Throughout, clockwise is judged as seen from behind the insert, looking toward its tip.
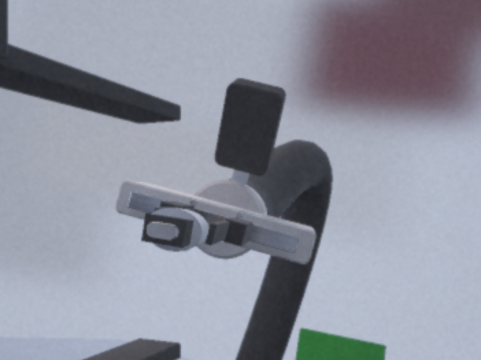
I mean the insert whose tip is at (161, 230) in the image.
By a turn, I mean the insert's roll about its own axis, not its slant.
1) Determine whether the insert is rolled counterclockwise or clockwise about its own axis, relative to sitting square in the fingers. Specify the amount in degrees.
6 degrees clockwise
